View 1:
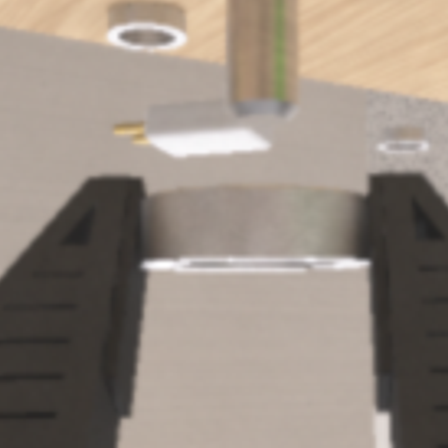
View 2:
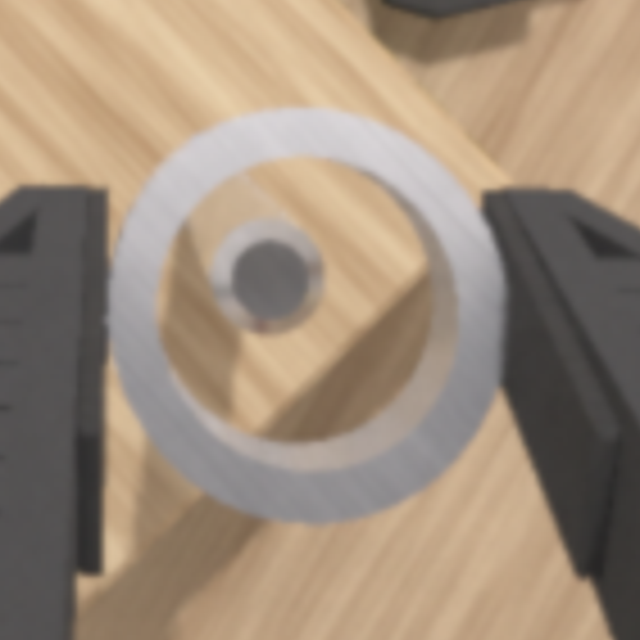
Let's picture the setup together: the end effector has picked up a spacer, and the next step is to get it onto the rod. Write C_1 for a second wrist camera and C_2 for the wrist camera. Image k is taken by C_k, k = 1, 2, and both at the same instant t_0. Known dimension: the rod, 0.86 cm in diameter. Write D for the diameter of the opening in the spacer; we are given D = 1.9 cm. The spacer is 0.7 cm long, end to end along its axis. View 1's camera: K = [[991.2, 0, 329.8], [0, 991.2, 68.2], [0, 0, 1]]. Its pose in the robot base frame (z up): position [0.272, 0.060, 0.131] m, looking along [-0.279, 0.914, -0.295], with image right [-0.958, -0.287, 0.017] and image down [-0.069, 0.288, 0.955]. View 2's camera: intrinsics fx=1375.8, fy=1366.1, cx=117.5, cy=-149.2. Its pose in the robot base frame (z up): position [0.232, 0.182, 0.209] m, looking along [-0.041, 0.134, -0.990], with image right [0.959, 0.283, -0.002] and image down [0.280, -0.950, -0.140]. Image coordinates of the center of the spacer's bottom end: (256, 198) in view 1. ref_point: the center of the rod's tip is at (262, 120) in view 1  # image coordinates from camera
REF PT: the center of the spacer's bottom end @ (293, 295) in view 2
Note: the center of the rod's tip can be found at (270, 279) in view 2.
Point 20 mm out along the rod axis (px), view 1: (261, 299)
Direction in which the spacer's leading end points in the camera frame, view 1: [-0.01, -0.97, 0.24]
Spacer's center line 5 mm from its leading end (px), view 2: (303, 305)
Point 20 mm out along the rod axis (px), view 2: (306, 336)
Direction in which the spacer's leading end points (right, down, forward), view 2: [0.00, 0.20, 0.98]
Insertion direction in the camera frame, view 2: [0.00, 0.14, 0.99]
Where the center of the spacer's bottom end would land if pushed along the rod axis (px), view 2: (278, 274)
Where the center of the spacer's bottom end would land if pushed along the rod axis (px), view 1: (257, 121)
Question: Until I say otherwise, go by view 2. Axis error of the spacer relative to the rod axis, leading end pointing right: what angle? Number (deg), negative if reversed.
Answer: 0
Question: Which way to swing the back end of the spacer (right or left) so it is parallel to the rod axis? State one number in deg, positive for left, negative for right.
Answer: 0
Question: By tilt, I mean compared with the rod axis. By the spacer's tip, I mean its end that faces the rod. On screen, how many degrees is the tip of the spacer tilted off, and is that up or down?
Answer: 3°, down
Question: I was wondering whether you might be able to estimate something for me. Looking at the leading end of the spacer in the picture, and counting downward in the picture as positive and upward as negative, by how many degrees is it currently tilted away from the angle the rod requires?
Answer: +3°
